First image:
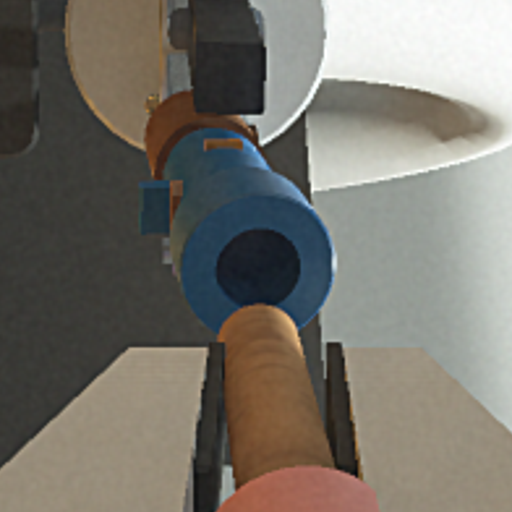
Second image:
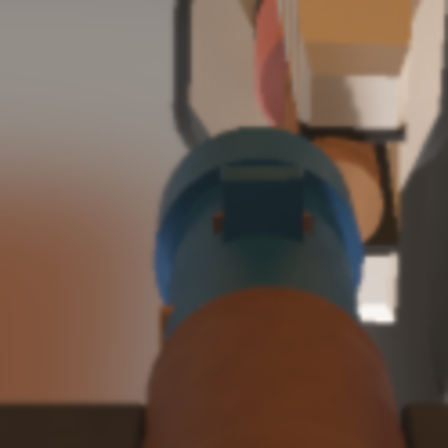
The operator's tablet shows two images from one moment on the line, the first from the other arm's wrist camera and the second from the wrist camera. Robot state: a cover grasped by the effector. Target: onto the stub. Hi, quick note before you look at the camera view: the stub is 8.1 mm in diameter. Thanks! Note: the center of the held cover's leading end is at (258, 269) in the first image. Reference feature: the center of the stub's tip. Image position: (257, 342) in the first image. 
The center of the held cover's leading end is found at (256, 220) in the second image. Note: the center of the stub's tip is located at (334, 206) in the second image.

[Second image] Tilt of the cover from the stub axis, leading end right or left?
left
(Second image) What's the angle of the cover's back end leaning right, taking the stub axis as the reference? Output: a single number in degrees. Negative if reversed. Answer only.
+2
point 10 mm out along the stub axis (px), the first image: (250, 302)
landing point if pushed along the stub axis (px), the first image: (261, 280)
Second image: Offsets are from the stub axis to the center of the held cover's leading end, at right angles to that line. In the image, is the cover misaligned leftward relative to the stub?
Yes
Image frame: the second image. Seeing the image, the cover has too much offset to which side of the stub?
The left
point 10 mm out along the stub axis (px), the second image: (338, 252)
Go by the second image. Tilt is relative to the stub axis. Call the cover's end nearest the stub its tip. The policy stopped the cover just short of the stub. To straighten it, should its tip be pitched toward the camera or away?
Its tip should be pitched toward the camera.
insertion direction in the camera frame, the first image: [0.10, 0.22, -0.97]
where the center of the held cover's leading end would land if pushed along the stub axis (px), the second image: (256, 207)
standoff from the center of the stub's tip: 3.0 mm
